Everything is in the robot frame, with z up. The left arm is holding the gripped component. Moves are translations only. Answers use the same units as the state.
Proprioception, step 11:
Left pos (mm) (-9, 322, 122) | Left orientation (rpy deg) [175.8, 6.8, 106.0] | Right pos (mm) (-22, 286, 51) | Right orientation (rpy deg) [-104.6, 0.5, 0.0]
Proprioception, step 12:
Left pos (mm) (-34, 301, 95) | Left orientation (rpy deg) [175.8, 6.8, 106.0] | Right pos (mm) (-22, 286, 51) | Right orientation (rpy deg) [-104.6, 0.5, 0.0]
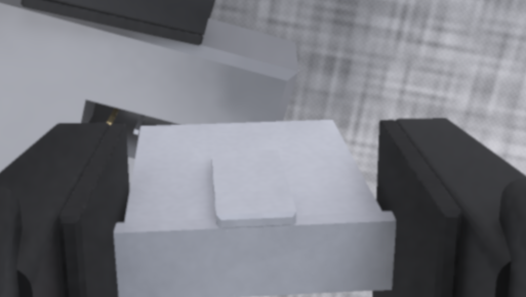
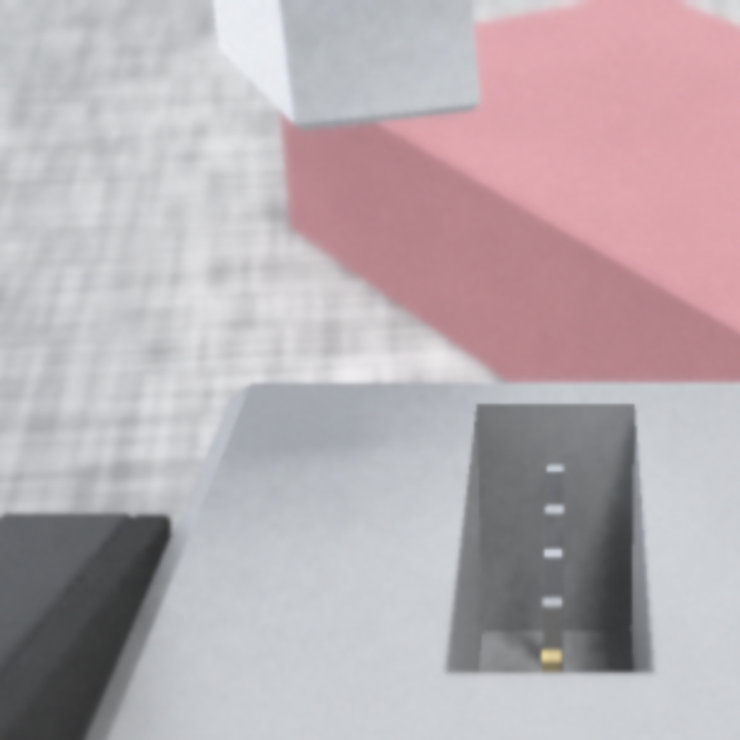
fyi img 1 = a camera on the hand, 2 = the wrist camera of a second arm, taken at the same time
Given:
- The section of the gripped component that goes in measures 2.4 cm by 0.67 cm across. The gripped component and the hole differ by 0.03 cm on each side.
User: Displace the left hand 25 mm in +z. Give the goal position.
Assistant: (-34, 301, 120)

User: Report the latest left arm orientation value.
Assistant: [175.8, 6.8, 106.0]
